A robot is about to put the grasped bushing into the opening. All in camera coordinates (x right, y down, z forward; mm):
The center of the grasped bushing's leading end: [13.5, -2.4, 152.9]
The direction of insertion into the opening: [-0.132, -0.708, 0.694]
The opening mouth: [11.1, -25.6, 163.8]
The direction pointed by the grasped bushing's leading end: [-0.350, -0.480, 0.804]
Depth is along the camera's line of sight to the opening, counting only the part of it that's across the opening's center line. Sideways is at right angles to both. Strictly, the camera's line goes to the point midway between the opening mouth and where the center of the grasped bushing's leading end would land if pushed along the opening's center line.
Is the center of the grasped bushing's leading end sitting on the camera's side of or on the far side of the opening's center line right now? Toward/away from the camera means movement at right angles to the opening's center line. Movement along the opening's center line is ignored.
far side

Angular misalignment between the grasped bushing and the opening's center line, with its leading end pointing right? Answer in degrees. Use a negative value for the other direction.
-16

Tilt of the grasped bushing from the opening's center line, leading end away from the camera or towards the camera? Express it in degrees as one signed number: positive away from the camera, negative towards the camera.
10

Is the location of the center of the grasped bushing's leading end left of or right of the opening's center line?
left
